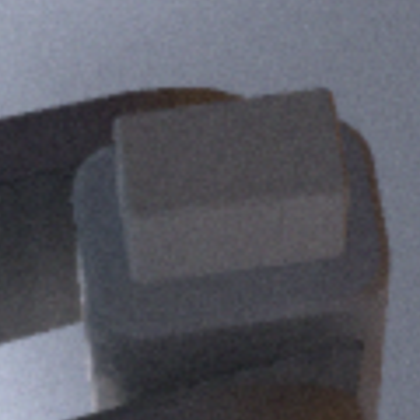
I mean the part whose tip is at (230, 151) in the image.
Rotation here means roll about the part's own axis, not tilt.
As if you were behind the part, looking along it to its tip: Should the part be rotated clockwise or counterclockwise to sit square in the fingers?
clockwise
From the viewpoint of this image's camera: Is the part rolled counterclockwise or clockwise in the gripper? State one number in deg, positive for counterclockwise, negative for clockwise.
-8
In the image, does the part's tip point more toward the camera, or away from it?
toward
